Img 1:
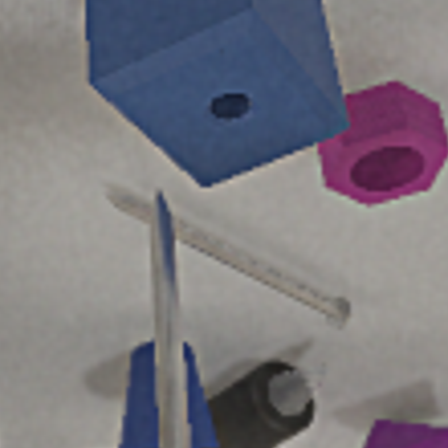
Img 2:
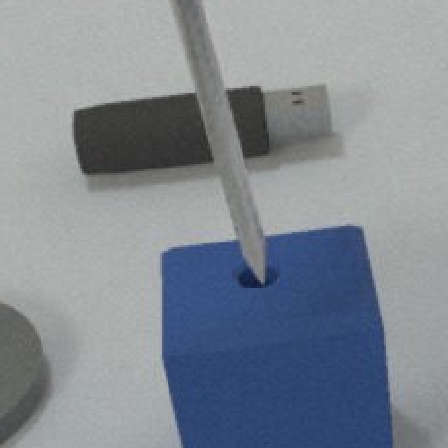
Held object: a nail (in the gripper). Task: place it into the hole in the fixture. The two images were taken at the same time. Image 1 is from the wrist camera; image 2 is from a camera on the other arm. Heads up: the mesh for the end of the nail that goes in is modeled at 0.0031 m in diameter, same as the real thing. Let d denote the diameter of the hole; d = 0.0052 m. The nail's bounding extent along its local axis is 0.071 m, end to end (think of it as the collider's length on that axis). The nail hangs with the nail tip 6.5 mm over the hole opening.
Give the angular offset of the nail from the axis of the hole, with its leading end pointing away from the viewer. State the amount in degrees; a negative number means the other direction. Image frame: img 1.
6.2

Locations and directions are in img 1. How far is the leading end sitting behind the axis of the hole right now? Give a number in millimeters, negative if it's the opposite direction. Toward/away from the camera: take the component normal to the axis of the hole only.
5.8

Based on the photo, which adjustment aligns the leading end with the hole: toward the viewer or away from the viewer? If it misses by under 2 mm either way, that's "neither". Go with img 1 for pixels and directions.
Toward

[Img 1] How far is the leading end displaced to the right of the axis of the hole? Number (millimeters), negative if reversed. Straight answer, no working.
-9.7

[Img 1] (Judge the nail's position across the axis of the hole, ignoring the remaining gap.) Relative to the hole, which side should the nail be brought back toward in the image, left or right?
Right

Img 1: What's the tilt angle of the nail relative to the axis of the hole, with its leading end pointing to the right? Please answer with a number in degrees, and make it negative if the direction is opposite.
0.1

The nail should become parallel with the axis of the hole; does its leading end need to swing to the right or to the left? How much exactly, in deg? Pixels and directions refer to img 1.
0.1° left

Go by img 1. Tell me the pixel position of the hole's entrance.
[231, 110]

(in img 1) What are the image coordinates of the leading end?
[158, 190]

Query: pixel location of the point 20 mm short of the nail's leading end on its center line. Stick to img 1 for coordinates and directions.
[168, 329]

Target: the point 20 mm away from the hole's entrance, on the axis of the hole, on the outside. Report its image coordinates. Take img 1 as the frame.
[250, 253]

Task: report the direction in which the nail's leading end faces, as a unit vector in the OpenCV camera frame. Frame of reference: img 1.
[0.02, -0.73, 0.69]

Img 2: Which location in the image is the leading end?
[262, 282]

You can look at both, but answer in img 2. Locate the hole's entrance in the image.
[257, 273]

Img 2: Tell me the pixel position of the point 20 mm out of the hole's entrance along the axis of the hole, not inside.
[234, 131]

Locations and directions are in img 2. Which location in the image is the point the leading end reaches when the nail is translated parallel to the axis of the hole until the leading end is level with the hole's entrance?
[269, 327]

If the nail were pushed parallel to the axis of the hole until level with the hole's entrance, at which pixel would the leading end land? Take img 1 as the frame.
[155, 147]
